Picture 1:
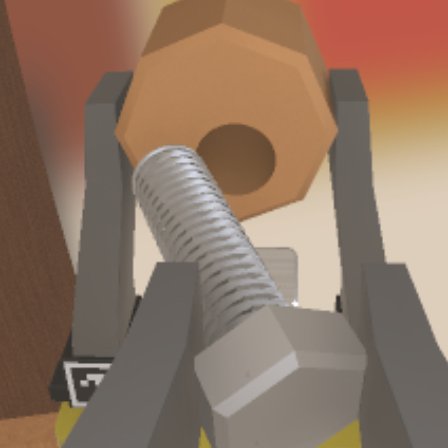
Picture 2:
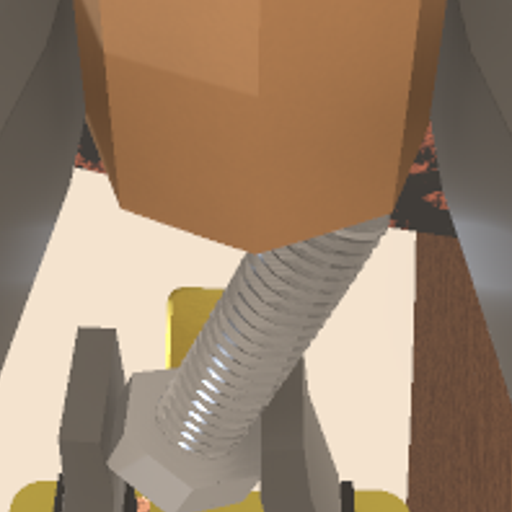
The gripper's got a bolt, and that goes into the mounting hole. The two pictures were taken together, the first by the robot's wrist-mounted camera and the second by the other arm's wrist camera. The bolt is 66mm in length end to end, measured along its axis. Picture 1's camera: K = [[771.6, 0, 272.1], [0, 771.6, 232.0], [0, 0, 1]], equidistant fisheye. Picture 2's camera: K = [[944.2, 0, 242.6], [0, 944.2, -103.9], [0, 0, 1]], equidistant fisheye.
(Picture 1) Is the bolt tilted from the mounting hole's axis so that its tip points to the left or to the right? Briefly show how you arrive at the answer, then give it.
Tip at (167, 174)
50 mm back along its center line: (257, 346)
If it were straight, that would be at (131, 331)
The difference has a component of 128.4 px to the right
At about 6.32 px/mm, that's 128.4 / 6.32 = 20.3 mm
Its rear end leans asin(20.3 / 50) = 24° that way, so its tip points to the left
Answer: Left
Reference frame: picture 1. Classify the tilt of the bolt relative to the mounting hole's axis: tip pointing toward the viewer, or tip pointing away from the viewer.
Toward
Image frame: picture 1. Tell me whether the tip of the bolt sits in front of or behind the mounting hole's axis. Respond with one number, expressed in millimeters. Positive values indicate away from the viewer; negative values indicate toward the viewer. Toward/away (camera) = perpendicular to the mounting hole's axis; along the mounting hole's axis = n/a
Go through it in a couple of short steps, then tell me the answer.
Picture 1: tip at (167, 174), mounting hole at (235, 160)
Picture 2: tip at (341, 197), mounting hole at (241, 165)
Let g be the gap along the axis, d the offset away from picture 1's camera, and s the offset to the right in picture 1
s ≈ -13.7 mm
In picture 1 it looks 4.1 mm out along the axis: 0.47 g + 0.88 d + 0.08 s = 4.1
In picture 2 it looks 4.6 mm out along the axis: 0.73 g + 0.68 d + 0.12 s = 4.6
Solving: g = 6.1 mm, d = 2.7 mm
Answer: 2.7
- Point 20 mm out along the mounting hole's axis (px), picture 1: (231, 209)
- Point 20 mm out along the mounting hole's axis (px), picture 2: (240, 261)
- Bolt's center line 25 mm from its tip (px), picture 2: (268, 315)
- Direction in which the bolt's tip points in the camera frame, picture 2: [0.39, -0.87, -0.30]
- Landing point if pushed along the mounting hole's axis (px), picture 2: (344, 166)
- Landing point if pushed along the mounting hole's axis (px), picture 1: (170, 161)
